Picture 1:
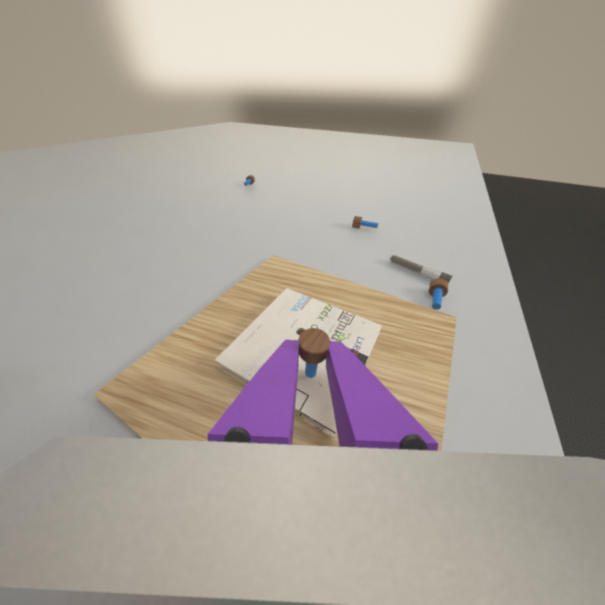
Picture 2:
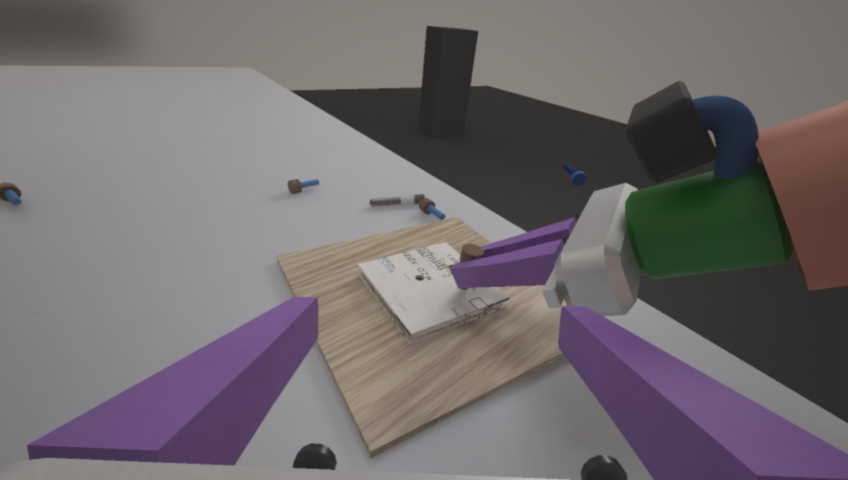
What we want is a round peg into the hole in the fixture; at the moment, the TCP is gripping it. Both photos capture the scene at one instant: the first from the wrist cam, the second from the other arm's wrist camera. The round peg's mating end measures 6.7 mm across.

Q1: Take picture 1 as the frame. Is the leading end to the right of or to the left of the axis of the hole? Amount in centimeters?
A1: 0.72 cm right
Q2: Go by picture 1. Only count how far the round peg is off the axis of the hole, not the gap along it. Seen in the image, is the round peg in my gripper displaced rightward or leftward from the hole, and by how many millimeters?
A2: Rightward, 7.2 mm
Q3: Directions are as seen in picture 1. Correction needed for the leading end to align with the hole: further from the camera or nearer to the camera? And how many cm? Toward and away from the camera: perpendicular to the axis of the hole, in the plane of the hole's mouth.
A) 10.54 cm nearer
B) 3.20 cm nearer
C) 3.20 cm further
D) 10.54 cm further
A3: C
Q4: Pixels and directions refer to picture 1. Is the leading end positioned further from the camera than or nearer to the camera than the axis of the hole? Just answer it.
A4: Nearer
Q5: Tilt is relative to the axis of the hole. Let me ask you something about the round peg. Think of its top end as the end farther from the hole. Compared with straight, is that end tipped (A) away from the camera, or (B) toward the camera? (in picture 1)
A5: B
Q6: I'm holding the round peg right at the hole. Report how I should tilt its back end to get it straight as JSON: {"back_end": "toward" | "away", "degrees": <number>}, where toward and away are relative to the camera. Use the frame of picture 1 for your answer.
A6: {"back_end": "away", "degrees": 3}
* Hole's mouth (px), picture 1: [301, 331]
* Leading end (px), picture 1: [310, 372]
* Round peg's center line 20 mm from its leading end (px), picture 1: [312, 353]
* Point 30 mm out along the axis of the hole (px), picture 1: [301, 298]
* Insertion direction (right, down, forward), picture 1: [-0.02, 0.73, 0.68]
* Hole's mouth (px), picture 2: [419, 277]
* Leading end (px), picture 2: [463, 287]
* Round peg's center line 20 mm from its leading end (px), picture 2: [469, 264]
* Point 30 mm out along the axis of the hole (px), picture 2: [423, 242]
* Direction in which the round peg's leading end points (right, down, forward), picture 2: [-0.14, 0.84, 0.52]
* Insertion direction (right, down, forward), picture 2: [-0.09, 0.86, 0.51]
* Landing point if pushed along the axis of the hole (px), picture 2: [463, 289]
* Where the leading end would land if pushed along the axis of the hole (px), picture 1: [310, 374]
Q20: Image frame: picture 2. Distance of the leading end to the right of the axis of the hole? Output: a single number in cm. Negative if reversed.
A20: 3.21
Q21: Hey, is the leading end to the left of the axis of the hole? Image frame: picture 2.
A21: No
